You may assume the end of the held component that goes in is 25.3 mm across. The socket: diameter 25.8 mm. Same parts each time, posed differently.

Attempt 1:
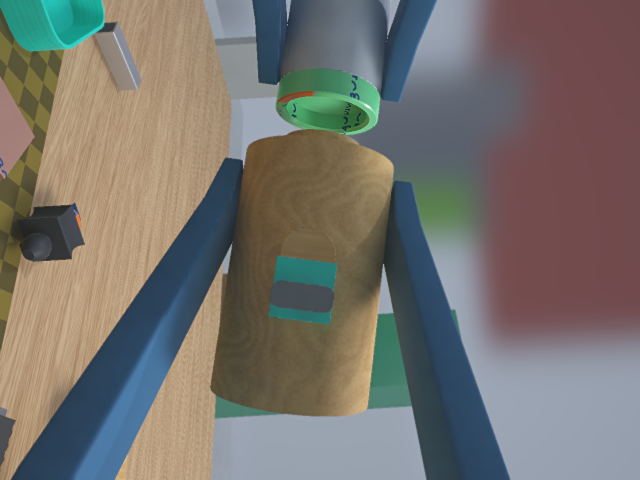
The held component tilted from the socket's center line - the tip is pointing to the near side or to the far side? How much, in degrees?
0°
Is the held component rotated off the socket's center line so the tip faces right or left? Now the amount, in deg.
0°

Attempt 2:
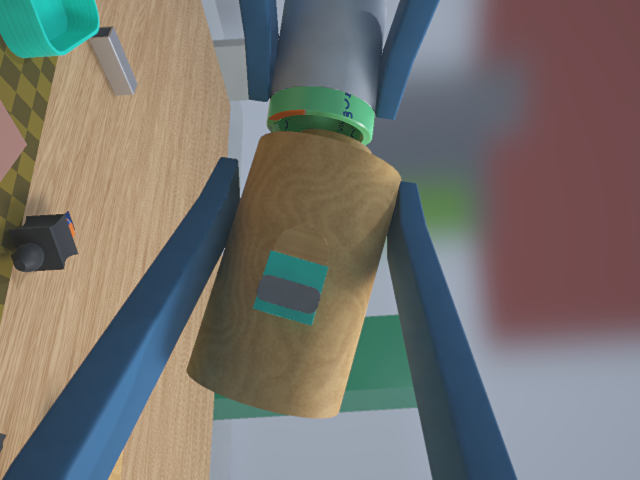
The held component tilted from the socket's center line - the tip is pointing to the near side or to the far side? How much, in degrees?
0°
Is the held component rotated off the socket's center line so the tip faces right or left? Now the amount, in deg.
right, 9°

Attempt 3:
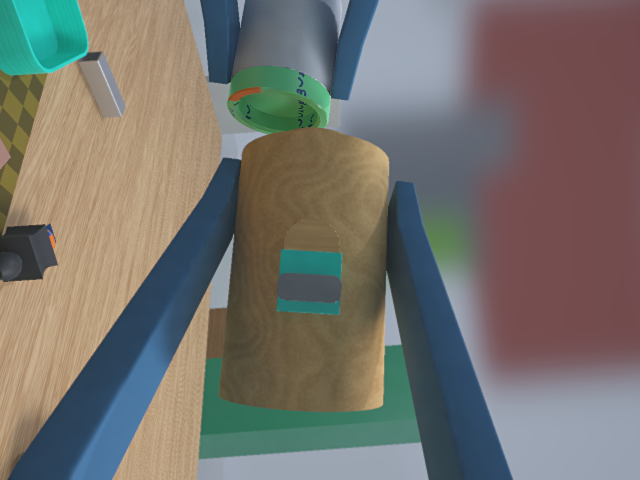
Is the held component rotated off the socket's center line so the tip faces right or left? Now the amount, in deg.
left, 4°

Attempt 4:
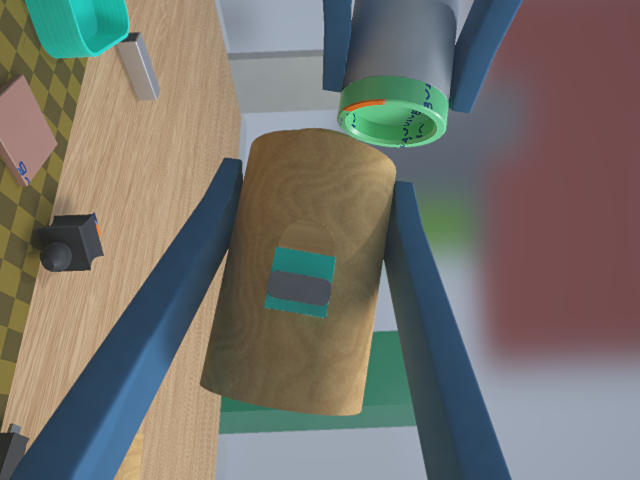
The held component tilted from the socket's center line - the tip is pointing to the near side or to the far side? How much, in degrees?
far side, 2°
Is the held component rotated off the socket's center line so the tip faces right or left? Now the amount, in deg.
right, 1°

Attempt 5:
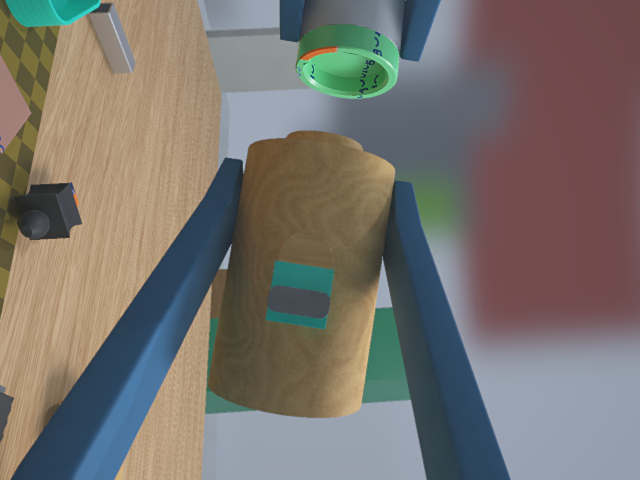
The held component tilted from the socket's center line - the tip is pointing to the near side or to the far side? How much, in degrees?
near side, 3°
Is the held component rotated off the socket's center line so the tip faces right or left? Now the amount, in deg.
right, 2°

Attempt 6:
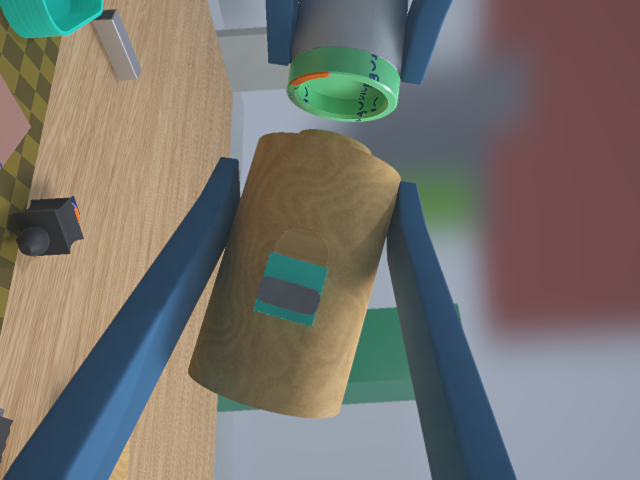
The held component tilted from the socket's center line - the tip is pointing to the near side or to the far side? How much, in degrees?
0°
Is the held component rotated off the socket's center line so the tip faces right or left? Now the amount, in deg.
right, 8°

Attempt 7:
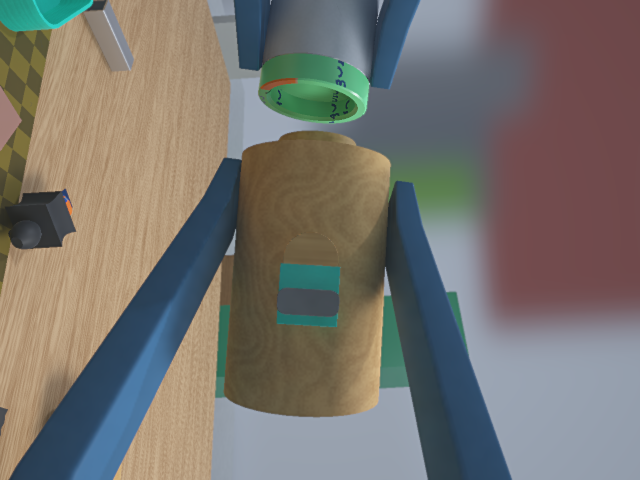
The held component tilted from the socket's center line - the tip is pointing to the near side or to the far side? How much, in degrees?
0°
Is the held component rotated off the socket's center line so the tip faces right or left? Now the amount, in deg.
left, 4°

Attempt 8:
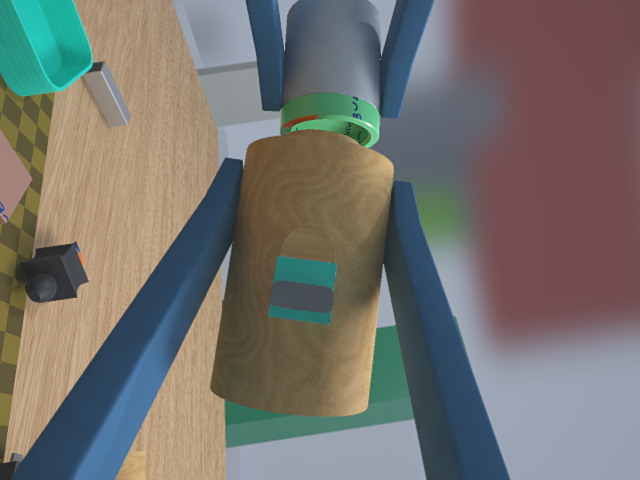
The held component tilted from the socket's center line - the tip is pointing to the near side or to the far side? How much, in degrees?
near side, 2°
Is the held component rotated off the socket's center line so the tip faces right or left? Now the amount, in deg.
right, 5°
